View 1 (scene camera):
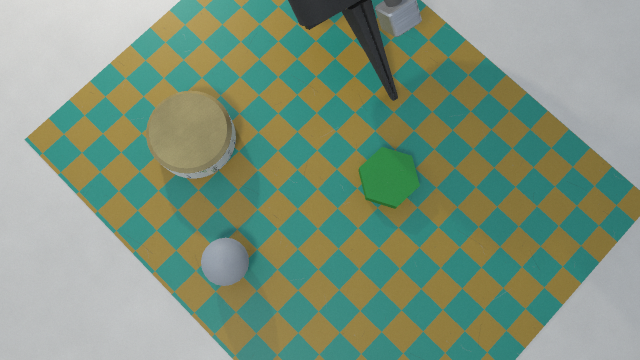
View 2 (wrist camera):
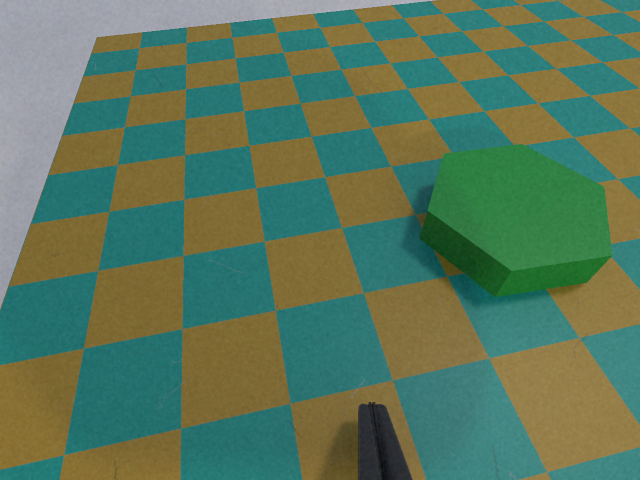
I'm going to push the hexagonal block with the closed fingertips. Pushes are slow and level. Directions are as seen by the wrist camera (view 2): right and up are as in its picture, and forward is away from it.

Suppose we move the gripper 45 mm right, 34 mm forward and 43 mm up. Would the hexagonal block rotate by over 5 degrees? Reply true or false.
false

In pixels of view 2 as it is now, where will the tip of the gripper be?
(490, 239)

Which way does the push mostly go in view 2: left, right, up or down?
up

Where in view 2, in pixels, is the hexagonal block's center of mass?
(509, 213)
